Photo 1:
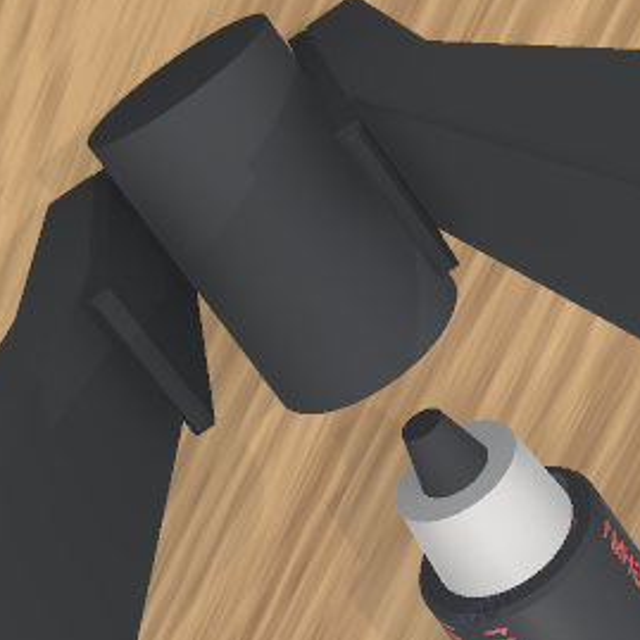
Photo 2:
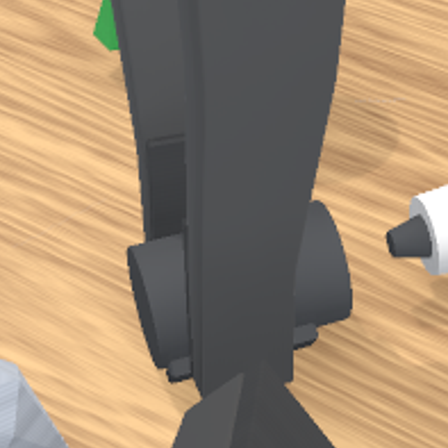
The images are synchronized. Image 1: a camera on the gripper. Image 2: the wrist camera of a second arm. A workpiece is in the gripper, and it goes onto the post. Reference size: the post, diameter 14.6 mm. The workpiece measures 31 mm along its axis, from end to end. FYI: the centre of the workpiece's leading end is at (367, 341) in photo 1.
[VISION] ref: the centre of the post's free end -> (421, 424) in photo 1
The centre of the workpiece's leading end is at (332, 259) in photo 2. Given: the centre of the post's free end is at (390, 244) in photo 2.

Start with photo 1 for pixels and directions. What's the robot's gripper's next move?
It's lined up and straight, so push it straight on.
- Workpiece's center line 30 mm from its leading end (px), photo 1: (179, 84)
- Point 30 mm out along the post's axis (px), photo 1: (238, 173)
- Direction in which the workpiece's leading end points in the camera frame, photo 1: [0.58, 0.80, 0.17]
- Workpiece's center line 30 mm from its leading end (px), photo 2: (147, 307)
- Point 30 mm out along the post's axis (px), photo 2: (208, 291)
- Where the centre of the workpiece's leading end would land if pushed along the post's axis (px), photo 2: (389, 244)
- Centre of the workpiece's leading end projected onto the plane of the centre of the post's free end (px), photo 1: (425, 419)
